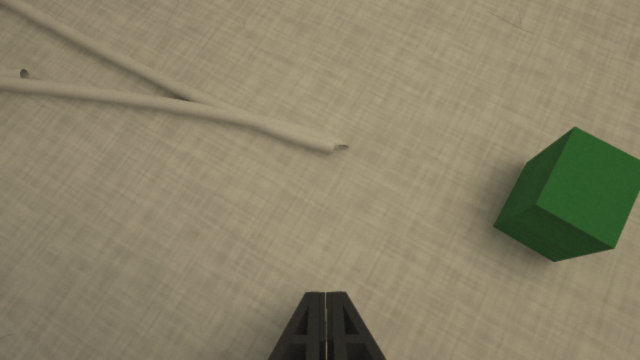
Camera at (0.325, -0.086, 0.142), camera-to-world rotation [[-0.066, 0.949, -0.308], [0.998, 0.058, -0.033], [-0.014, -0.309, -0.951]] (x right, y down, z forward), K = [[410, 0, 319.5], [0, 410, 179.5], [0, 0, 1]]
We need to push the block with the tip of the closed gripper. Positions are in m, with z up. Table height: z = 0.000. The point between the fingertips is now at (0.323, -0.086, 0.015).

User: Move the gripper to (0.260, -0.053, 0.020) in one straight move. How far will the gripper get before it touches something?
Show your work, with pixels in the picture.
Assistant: Path of the gripper's tip: (325, 307) to (436, 112)
Height above the table: 0.015 m to 0.020 m
Nothing is in the way.
Answer: All the way

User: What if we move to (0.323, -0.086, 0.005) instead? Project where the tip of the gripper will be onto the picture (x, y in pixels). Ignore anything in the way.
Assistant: (325, 307)

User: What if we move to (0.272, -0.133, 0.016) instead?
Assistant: (196, 138)

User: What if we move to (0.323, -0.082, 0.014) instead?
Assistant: (338, 308)

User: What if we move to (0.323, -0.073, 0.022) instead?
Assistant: (373, 310)
